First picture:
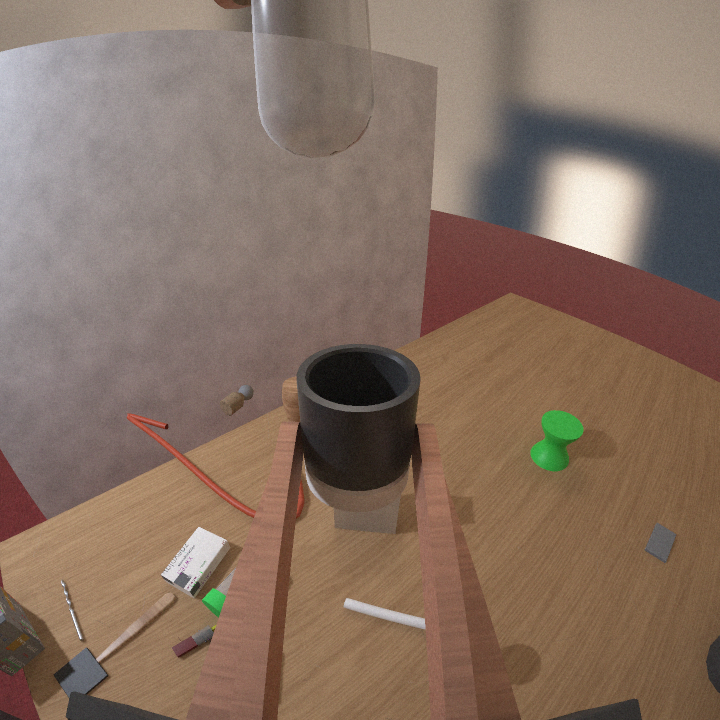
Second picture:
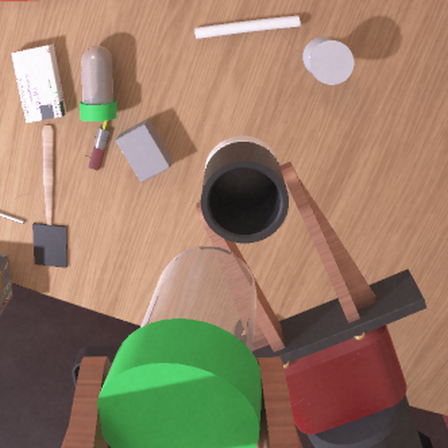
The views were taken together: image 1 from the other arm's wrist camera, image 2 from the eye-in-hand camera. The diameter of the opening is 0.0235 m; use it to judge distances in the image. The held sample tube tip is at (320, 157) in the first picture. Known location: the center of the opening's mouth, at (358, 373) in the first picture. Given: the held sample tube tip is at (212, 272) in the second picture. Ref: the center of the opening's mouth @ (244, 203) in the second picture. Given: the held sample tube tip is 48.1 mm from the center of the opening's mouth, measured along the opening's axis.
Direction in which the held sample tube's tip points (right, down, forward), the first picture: [0.06, 0.87, 0.49]
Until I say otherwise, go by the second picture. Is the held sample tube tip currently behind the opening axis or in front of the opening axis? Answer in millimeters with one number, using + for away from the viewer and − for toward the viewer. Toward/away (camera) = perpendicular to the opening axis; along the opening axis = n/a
0
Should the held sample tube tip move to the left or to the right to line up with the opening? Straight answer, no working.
Right
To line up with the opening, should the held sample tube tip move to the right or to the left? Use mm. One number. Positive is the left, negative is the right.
-9
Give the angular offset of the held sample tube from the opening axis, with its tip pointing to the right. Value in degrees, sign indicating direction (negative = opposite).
5
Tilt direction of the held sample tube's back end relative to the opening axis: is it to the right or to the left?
Left
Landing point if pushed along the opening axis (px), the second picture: (216, 202)
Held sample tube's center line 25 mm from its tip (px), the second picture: (199, 329)
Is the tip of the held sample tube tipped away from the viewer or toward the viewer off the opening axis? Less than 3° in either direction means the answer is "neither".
neither
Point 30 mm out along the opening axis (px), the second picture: (247, 242)
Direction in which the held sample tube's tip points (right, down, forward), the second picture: [0.14, -0.48, 0.87]
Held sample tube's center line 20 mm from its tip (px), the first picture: (313, 63)
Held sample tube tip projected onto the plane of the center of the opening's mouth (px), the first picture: (325, 363)
